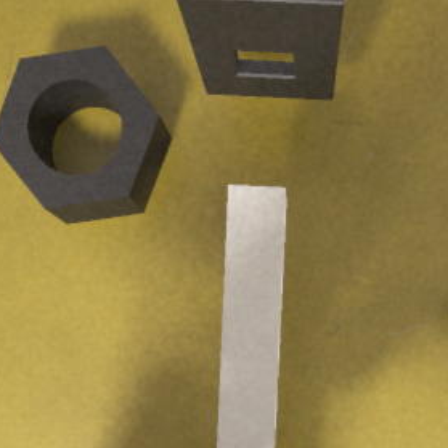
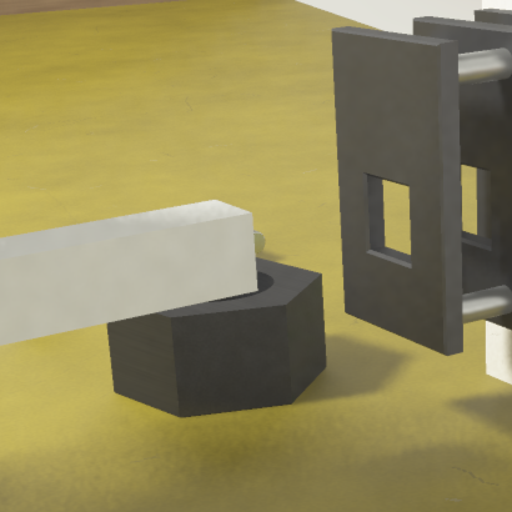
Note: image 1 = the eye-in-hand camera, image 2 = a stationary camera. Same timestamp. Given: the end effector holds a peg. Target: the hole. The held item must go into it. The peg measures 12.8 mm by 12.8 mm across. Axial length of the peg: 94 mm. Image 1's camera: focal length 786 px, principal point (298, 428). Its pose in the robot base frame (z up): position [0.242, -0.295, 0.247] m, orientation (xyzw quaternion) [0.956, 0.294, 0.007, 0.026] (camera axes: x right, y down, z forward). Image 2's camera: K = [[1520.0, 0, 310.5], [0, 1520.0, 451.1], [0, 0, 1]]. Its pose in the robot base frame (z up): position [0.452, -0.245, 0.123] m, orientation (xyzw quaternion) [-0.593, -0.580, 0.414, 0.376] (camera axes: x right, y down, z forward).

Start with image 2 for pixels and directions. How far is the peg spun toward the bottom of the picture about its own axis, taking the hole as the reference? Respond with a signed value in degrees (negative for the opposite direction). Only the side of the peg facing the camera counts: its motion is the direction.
0
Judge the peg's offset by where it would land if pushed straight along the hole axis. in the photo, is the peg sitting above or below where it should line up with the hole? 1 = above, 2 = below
1
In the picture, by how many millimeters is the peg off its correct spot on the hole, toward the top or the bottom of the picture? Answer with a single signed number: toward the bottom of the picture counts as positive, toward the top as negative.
-0.8 mm
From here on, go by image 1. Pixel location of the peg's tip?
(258, 193)
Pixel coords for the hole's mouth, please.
(264, 65)
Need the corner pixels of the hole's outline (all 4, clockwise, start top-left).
(233, 51), (293, 54), (293, 77), (238, 75)
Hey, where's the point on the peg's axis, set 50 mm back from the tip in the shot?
(248, 408)
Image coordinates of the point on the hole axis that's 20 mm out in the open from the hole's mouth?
(260, 153)
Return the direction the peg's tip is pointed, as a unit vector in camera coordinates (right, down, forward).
[0.05, -1.00, -0.05]
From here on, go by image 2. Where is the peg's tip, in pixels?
(236, 244)
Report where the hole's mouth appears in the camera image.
(386, 219)
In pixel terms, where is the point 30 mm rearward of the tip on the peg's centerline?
(65, 278)
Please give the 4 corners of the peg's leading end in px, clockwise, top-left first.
(215, 199), (252, 212), (257, 290), (221, 274)
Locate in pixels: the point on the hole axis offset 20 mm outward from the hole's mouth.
(286, 239)
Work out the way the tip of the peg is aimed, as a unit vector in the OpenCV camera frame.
[0.86, -0.23, 0.45]
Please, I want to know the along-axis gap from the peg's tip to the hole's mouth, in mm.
29.4 mm
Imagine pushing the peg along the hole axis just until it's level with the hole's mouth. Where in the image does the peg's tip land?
(386, 215)
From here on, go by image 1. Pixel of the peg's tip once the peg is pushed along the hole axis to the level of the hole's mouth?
(264, 63)
